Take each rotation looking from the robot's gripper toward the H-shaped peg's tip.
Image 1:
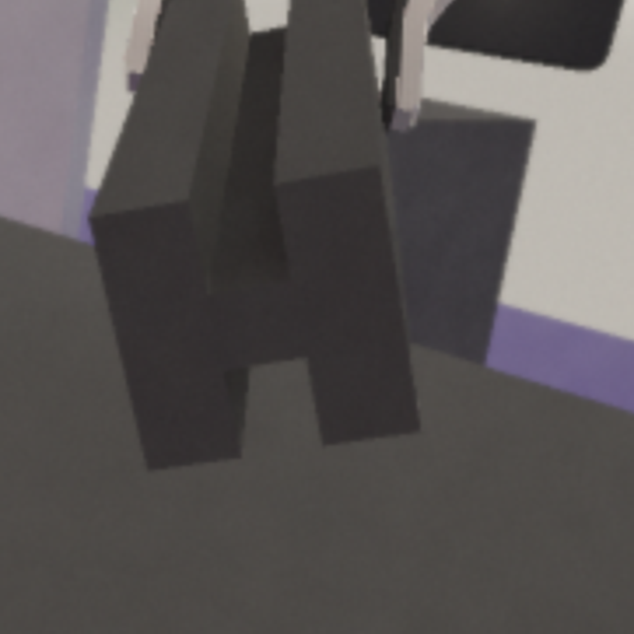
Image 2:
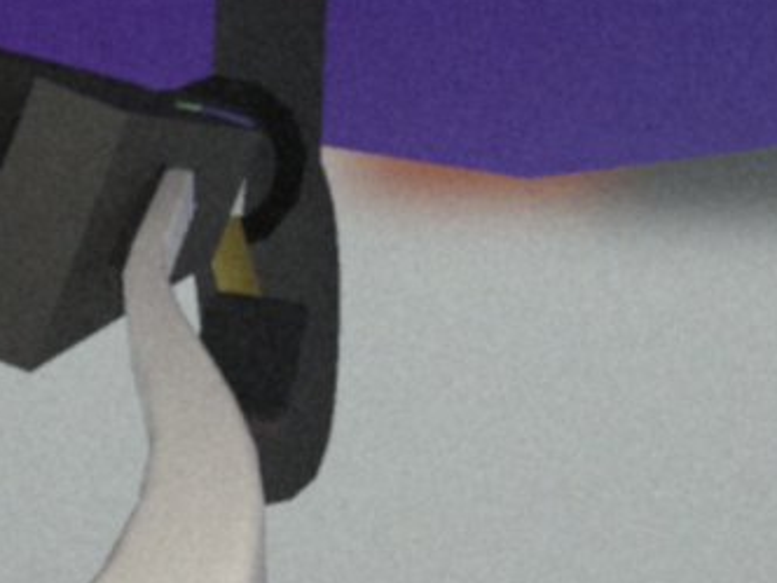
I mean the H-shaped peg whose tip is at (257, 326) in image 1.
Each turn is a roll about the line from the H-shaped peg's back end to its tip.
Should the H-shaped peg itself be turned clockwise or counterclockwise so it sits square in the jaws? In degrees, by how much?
Counterclockwise, 19°
